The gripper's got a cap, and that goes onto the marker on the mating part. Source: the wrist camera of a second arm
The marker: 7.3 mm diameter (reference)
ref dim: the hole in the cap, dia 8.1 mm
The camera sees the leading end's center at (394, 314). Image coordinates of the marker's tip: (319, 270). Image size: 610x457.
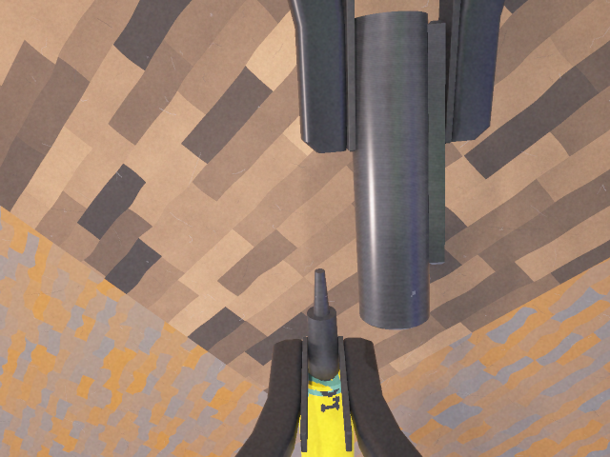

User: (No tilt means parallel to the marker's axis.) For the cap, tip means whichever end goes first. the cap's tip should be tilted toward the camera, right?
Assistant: no
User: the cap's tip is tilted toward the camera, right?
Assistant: yes
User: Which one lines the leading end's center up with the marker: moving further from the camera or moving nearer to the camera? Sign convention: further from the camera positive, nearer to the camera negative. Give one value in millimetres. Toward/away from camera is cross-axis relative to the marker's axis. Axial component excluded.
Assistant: 18.5
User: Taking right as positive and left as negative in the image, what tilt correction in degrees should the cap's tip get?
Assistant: -2°
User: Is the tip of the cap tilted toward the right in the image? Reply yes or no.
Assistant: yes
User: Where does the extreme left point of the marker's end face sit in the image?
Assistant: (314, 270)
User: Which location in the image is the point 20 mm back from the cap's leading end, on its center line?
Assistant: (391, 202)
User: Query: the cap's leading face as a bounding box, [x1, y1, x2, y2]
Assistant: [359, 300, 429, 330]
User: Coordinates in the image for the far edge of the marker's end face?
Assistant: (320, 268)
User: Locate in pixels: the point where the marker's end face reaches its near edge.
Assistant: (319, 273)
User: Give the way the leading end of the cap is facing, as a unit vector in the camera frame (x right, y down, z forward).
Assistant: [0.07, 0.97, 0.25]
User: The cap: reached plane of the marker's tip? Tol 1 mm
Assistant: Yes
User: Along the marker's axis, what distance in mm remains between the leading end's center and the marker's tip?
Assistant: 0.9 mm
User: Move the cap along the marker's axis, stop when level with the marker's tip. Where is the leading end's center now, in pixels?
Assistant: (394, 319)
